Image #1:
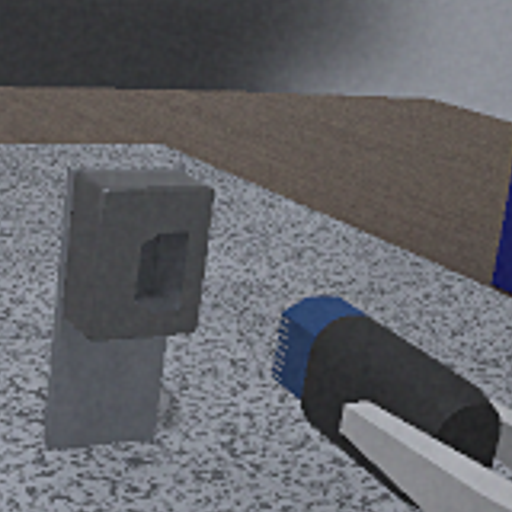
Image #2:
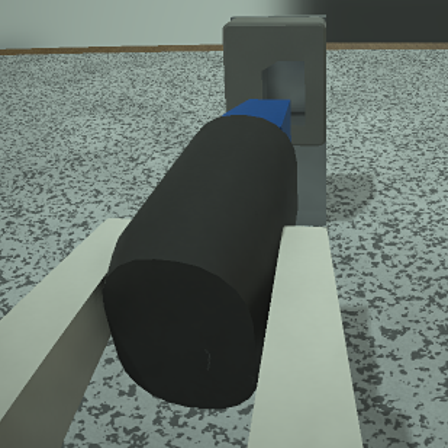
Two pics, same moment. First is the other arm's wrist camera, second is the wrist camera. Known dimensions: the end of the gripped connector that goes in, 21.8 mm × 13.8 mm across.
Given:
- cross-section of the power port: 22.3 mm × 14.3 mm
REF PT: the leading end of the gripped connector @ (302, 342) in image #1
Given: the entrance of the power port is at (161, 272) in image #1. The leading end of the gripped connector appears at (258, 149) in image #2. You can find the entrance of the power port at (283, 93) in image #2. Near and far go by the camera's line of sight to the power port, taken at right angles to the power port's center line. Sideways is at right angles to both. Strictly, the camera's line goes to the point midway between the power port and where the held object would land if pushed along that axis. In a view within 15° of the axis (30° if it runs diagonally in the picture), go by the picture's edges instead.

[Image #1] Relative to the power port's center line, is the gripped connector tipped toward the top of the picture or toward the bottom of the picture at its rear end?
Down
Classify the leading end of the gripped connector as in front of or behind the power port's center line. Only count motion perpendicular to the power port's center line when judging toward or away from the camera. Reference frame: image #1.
In front
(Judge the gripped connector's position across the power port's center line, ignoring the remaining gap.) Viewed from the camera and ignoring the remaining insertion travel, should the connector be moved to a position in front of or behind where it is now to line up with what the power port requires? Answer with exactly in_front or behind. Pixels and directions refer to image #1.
behind
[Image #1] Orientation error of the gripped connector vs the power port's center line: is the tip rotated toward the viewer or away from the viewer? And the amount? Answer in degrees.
1 degree away
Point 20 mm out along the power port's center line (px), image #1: (197, 296)
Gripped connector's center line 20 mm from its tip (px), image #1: (352, 379)
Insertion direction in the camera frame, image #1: [-0.39, -0.28, 0.88]
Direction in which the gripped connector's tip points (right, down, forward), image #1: [-0.36, -0.31, 0.88]
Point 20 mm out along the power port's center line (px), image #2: (278, 110)
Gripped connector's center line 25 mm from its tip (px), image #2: (234, 207)
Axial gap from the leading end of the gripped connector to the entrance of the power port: 67.2 mm
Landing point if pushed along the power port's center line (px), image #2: (282, 77)
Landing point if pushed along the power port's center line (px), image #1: (163, 252)
